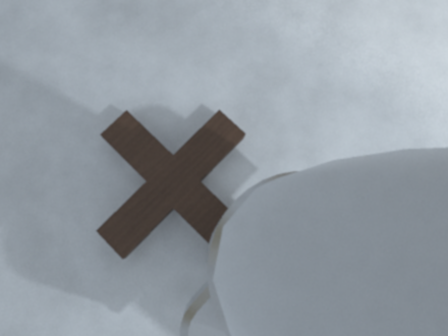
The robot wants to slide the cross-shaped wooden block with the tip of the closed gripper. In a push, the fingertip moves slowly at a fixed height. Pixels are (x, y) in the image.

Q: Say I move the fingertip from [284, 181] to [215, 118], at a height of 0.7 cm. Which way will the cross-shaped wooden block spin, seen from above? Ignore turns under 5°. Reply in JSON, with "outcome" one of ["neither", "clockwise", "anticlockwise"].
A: {"outcome": "anticlockwise"}
